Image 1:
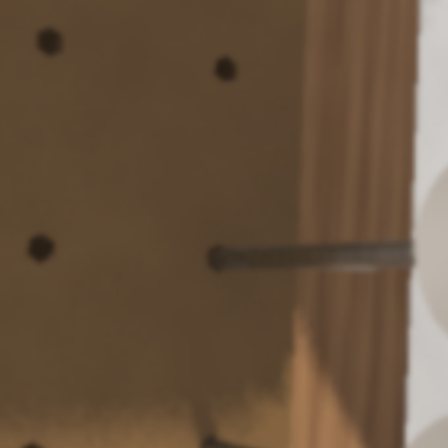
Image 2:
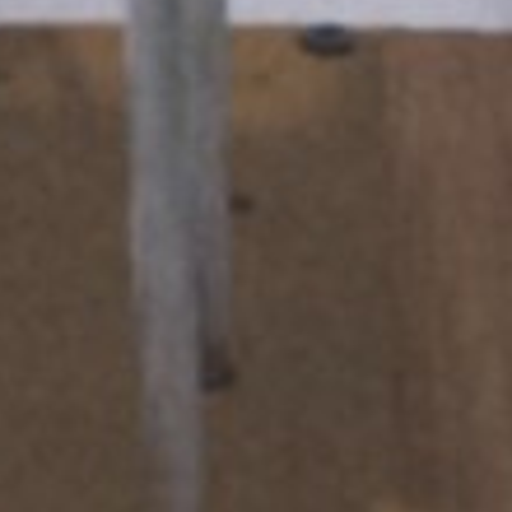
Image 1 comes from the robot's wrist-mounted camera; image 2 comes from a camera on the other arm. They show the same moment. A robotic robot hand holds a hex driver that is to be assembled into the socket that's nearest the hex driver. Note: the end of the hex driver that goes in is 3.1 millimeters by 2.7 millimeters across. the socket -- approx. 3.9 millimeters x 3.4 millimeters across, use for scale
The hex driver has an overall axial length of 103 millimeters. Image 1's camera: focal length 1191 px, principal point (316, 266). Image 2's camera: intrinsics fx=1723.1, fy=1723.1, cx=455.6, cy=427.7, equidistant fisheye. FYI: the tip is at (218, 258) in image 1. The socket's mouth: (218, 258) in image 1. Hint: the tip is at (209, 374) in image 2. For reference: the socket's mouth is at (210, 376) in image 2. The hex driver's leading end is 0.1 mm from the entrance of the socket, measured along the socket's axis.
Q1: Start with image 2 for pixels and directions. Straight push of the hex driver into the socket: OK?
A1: Yes. It's lined up and straight, so guide it straight in.
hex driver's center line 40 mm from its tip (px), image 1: (392, 254)
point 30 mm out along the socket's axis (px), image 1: (341, 255)
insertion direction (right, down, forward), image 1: [-0.55, 0.01, 0.84]
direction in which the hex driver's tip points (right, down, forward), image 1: [-0.55, 0.01, 0.84]
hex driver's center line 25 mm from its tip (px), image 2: (203, 46)
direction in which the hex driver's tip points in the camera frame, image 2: [-0.06, 0.82, 0.57]
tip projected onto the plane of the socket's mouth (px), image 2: (209, 376)
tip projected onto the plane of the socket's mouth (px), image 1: (218, 258)
